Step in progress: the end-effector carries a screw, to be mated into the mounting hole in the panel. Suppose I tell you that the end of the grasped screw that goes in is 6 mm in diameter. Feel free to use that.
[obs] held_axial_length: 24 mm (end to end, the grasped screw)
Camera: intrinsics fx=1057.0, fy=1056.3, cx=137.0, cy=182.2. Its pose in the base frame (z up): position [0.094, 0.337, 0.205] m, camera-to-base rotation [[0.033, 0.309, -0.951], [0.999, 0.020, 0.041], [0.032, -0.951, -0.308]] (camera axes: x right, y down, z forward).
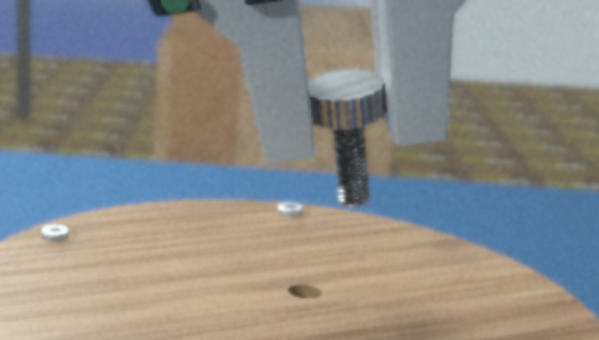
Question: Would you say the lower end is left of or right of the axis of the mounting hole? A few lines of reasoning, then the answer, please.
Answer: Lower end at (354, 200), mounting hole at (304, 291)
Gap along the axis ≈ 16.3 mm
Pushed straight in, it lands at (346, 279)
Its miss has a component of 40.5 px right
Scale that way ≈ 5.31 px/mm
Offset = 40.5 / 5.31 = 7.6 mm
Answer: right
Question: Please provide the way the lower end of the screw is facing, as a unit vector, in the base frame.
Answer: [-0.15, 0.20, -0.97]
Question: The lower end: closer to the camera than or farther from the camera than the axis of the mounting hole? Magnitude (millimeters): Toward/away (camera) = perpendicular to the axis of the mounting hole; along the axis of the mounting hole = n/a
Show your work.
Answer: Lower end at (354, 200), mounting hole at (304, 291)
Gap along the axis ≈ 16.3 mm
Pushed straight in, it lands at (346, 279)
Its miss has a component of 16.2 px farther from the camera
Scale that way ≈ 2.02 px/mm
Offset = 16.2 / 2.02 = 8.0 mm
Answer: farther, 8.0 mm
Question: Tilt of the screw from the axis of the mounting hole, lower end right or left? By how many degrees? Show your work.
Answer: Lower end at (354, 200)
20 mm back along its center line: (346, 104)
If it were straight, that would be at (364, 98)
The difference has a component of 18.3 px left
At about 5.58 px/mm, that's 18.3 / 5.58 = 3.3 mm
Its back end leans asin(3.3 / 20) = 9° that way, so its lower end points right
Answer: right, 9°
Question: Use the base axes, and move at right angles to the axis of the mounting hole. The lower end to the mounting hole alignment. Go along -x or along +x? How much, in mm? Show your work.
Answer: Move right ≈ -7.6 mm, along [0.24, 0.97, 0.00]
Move farther from the camera ≈ -8.0 mm, along [-0.97, 0.24, 0.00]
x: -7.6 × 0.24 + -8.0 × -0.97 = 5.9 mm
Answer: +x, 5.9 mm
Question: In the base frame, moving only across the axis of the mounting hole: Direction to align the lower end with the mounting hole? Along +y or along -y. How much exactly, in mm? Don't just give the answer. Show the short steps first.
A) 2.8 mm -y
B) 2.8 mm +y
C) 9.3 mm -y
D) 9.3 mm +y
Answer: Move right ≈ -7.6 mm, along [0.24, 0.97, 0.00]
Move farther from the camera ≈ -8.0 mm, along [-0.97, 0.24, 0.00]
y: -7.6 × 0.97 + -8.0 × 0.24 = -9.3 mm
Answer: C
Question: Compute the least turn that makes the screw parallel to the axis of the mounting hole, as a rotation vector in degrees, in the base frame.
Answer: [-12, -8, 0]
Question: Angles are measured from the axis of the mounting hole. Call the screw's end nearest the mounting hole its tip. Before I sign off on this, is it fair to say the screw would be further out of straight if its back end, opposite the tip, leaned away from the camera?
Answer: No
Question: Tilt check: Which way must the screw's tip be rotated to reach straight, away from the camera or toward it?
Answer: The tip must be rotated 11° toward the camera.
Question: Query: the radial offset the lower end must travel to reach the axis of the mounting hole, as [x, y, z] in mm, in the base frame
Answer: [6.0, -9.3, 0.0]
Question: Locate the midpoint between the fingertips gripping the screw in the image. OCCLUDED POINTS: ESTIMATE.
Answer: (347, 128)
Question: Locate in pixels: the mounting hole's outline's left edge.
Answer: (287, 289)
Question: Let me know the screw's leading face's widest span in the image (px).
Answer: 31 px
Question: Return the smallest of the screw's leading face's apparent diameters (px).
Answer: 15 px
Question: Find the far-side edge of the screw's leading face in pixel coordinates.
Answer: (354, 193)
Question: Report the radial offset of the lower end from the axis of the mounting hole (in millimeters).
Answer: 11.0 mm
